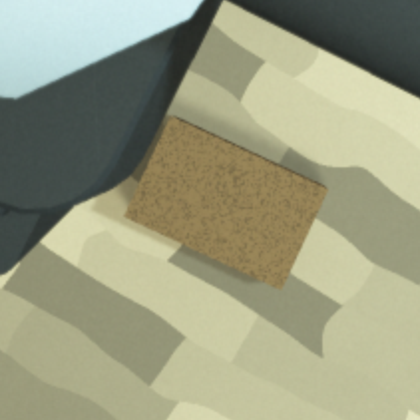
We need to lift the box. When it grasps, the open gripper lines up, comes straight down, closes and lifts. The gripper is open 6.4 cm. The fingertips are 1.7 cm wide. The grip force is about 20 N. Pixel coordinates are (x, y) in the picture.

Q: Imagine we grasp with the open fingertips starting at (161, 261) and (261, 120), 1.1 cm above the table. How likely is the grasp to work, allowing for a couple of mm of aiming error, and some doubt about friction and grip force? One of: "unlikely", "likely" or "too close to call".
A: likely
